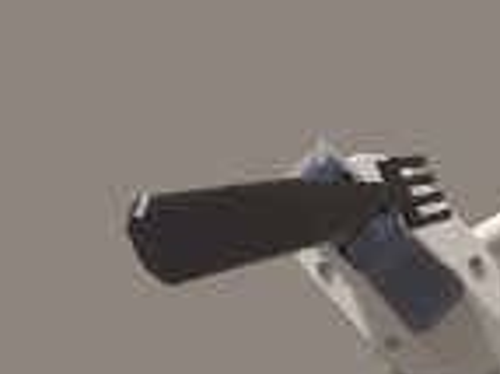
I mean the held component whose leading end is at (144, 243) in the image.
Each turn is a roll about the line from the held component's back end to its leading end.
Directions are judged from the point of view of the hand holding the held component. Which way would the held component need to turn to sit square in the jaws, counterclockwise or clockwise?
Clockwise

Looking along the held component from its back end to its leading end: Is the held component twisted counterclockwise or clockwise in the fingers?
Counterclockwise
